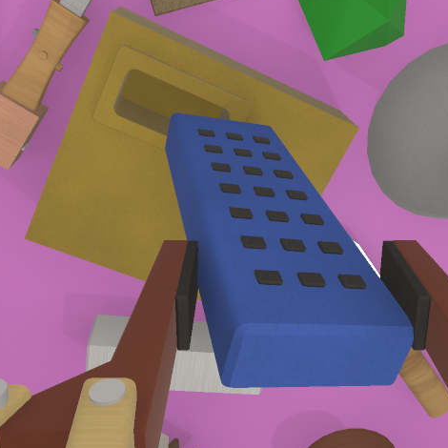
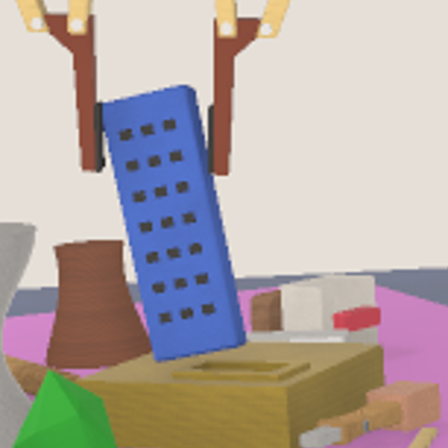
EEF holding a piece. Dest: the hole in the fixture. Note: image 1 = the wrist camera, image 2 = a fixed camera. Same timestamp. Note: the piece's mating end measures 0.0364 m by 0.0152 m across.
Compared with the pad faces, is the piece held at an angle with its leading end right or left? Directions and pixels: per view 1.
Left

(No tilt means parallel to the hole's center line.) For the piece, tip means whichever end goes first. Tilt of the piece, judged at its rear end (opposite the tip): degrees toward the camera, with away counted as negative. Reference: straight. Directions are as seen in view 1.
-7°

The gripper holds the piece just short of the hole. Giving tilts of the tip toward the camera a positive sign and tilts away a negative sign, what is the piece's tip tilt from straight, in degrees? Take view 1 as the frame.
+7°

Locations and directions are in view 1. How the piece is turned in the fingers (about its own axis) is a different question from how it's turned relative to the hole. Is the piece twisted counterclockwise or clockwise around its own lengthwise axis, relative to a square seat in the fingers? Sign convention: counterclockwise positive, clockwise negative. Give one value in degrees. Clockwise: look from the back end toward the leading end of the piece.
-13

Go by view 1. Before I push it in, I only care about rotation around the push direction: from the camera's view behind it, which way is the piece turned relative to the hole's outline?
Counterclockwise

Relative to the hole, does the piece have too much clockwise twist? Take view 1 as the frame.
No.

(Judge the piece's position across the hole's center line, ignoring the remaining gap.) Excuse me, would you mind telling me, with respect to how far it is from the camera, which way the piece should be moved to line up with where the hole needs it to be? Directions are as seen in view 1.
Nearer the camera

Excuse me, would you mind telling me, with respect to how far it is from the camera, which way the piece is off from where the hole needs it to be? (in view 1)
Too far from the camera

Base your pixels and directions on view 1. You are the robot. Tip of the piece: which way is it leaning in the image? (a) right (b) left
b
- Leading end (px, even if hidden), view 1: (218, 138)
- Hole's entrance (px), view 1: (172, 112)
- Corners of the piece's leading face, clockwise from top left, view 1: (174, 114), (268, 127), (260, 159), (168, 148)
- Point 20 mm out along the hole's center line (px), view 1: (170, 128)
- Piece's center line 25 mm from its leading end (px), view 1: (234, 170)
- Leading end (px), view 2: (201, 353)
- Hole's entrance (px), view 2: (240, 366)
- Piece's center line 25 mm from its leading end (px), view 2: (188, 292)
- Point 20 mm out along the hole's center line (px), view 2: (236, 316)
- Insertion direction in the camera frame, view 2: [0.06, 0.95, 0.30]
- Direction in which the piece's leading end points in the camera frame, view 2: [0.20, 0.96, 0.18]
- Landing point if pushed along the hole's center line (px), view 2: (202, 364)
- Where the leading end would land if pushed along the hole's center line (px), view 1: (218, 134)
